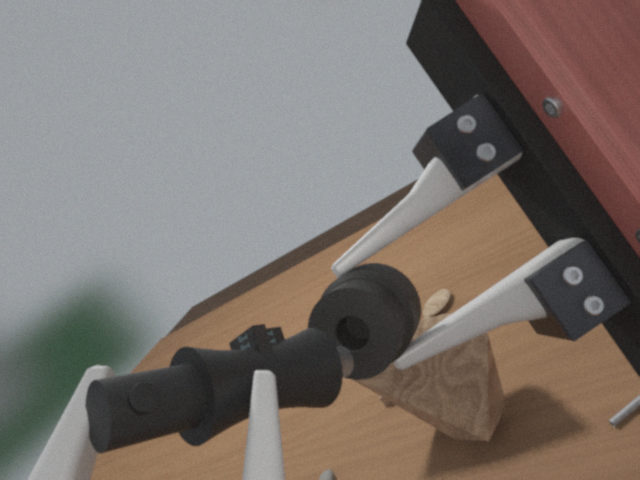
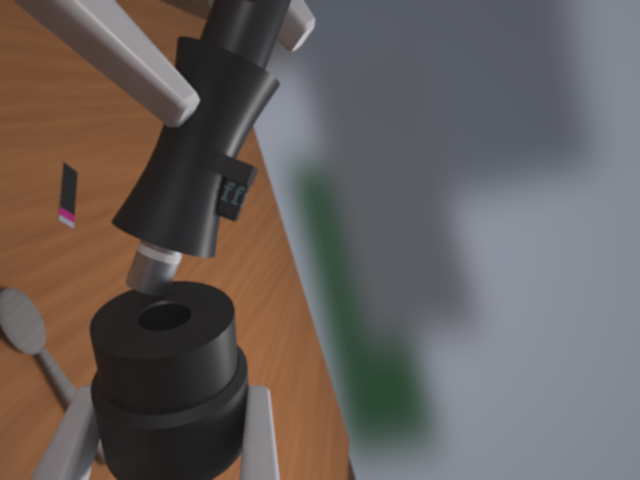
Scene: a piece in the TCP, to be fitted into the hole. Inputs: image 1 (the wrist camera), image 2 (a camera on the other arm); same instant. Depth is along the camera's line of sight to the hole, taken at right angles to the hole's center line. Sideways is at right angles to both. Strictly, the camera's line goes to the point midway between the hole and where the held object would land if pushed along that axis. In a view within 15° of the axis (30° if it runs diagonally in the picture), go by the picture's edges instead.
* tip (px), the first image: x=343, y=361
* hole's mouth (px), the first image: x=351, y=334
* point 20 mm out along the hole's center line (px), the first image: x=321, y=368
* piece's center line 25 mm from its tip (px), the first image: x=244, y=383
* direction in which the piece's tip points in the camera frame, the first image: [0.73, 0.01, 0.69]
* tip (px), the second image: x=146, y=288
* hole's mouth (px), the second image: x=164, y=314
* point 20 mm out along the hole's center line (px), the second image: x=147, y=183
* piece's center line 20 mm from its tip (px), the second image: x=192, y=164
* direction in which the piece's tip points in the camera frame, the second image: [-0.37, 0.93, 0.07]
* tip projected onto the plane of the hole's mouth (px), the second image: x=147, y=299
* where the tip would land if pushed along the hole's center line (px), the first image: x=345, y=358
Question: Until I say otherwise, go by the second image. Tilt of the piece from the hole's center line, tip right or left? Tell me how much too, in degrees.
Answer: left, 26°
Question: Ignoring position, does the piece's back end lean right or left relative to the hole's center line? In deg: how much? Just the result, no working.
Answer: right, 26°
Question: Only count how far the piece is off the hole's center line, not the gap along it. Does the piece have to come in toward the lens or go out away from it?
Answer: in
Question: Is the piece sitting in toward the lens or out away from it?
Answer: out
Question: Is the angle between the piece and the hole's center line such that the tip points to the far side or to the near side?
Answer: near side
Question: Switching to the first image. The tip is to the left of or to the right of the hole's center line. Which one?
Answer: left
